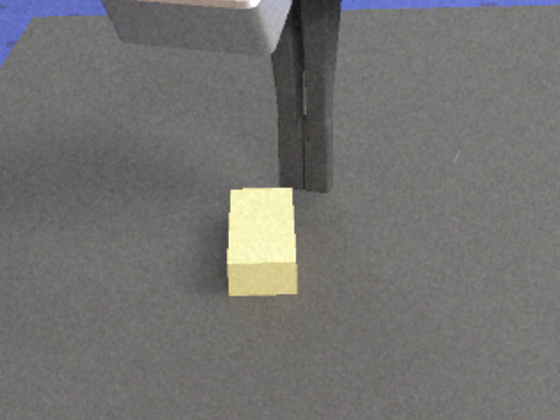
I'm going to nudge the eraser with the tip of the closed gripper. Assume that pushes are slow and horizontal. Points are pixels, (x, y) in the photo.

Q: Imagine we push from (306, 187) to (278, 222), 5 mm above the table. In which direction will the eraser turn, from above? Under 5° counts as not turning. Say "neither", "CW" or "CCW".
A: neither
